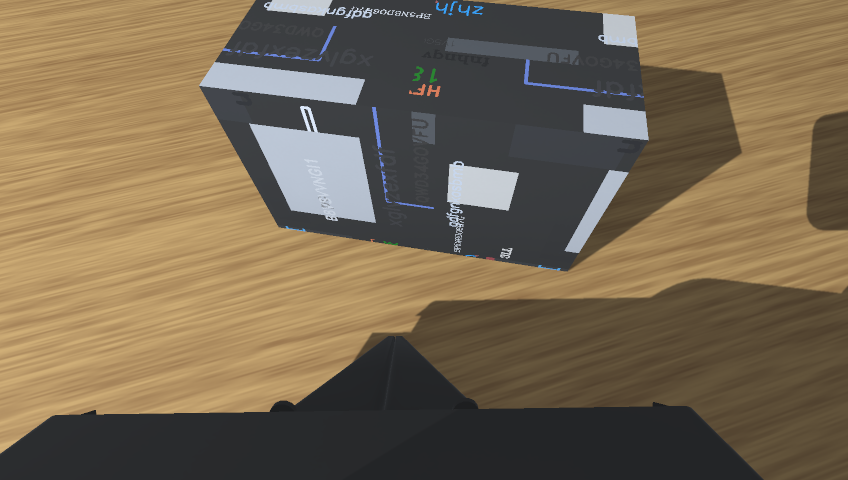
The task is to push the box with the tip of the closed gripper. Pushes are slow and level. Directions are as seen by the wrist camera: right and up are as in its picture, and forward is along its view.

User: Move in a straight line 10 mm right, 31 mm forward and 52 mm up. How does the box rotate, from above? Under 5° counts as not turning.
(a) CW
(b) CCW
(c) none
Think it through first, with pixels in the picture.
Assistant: The push goes from (395, 341) to (427, 189).
In the picture, it goes mostly up.
The center of mass is at (429, 138). Projected to the push's height, it's at (429, 188).
The push's line passes through the center of mass.
Pushing up, through the center of mass, slides it with almost no turn.
Answer: c
